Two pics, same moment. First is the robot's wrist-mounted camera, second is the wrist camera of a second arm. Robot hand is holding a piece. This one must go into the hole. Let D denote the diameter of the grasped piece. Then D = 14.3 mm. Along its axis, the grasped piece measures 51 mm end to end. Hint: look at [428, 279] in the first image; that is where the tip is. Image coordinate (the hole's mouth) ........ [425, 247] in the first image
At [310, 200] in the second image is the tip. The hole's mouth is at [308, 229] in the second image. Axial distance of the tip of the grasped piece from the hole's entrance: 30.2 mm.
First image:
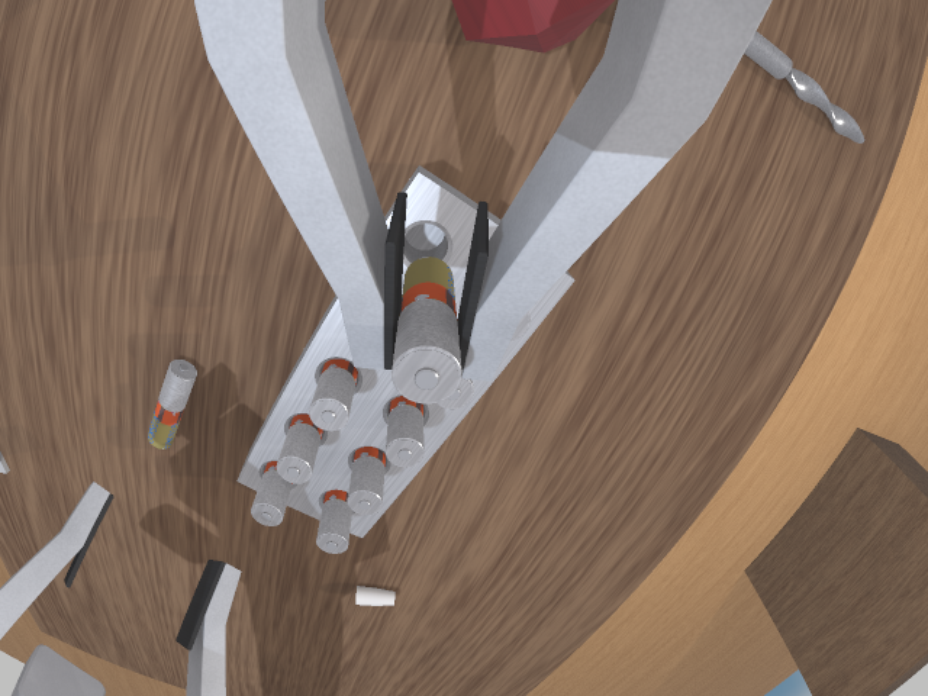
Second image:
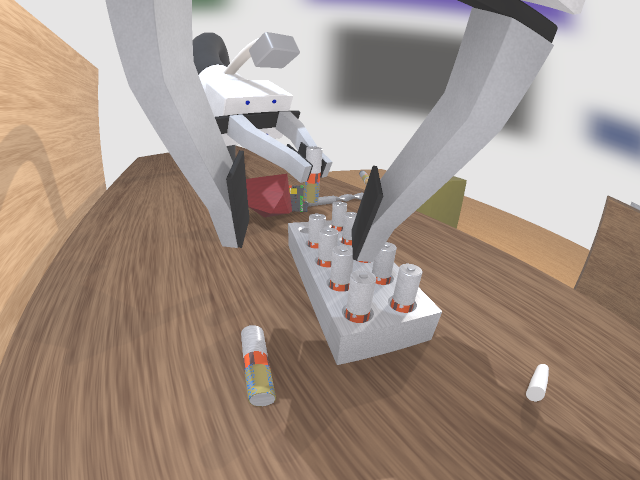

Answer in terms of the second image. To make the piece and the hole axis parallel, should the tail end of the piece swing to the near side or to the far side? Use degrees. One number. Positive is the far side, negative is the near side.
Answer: 4

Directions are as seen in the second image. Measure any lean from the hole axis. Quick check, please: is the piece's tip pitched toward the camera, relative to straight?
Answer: No
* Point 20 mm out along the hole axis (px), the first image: [425, 263]
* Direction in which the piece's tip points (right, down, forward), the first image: [-0.06, -0.52, 0.85]
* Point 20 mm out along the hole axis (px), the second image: [308, 210]
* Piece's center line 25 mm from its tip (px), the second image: [312, 174]
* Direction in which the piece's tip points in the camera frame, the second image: [-0.08, 0.87, 0.49]
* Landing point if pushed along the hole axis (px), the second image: [309, 229]
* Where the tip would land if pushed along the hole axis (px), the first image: [427, 251]

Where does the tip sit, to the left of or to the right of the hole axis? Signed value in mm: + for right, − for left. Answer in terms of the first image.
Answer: 1
